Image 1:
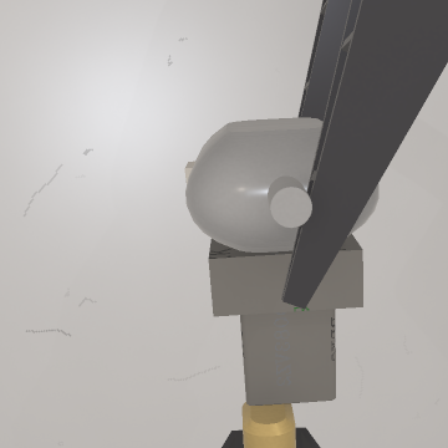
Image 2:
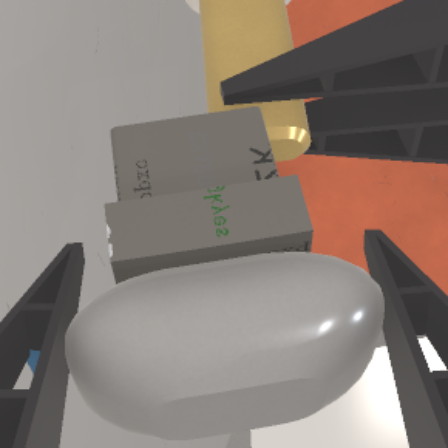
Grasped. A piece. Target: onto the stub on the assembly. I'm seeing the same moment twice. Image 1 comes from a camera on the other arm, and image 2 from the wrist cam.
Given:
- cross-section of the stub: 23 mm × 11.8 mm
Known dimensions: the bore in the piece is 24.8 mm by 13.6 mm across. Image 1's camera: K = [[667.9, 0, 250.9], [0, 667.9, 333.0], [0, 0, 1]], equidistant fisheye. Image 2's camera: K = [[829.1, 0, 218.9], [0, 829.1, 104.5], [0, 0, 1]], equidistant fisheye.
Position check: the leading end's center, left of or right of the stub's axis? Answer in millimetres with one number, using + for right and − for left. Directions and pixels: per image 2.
-16
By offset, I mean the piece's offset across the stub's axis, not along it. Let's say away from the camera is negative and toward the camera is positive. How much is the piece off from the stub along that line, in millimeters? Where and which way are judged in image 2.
+6 mm
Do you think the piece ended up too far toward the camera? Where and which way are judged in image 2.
Yes
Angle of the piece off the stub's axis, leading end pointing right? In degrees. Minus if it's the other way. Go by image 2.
-6
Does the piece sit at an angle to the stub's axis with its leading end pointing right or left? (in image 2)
left
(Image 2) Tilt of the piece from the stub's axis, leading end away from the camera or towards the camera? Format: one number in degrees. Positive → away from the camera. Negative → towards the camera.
-1
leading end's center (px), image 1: (286, 373)
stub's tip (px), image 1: (267, 406)
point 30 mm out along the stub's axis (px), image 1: (261, 278)
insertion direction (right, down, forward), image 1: [0.05, 0.96, 0.29]
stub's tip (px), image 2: (261, 151)
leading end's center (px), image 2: (188, 147)
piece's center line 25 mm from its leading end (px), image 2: (206, 242)
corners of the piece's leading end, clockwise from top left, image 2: (109, 126), (260, 104), (259, 165), (120, 186)
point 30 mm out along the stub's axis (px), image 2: (276, 265)
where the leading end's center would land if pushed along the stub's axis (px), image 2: (187, 140)
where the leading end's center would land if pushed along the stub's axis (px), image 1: (287, 380)
